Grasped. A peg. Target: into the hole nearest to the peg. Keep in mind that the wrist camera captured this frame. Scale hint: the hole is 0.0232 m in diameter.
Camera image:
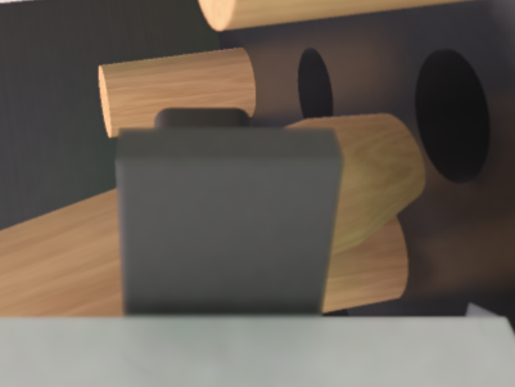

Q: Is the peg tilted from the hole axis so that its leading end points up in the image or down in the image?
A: up

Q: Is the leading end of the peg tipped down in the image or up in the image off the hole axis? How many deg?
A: up, 11°

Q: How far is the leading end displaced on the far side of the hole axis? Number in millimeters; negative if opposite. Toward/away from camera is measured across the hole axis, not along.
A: 5.5

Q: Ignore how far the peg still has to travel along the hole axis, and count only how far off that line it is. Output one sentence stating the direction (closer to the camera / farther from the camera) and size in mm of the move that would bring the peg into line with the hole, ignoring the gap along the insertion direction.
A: Move it 5.5 mm closer to the camera.

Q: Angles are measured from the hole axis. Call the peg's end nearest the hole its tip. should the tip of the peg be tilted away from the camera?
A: no
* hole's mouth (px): [449, 116]
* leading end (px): [397, 155]
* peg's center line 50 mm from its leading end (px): [130, 259]
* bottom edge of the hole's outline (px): [461, 183]
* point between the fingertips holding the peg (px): [200, 197]
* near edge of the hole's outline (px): [488, 108]
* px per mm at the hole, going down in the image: 5.9
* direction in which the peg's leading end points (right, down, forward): [0.92, -0.33, 0.22]
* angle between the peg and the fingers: 69°
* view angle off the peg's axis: 62°
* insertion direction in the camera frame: [0.97, -0.14, 0.17]
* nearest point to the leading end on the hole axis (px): [406, 122]
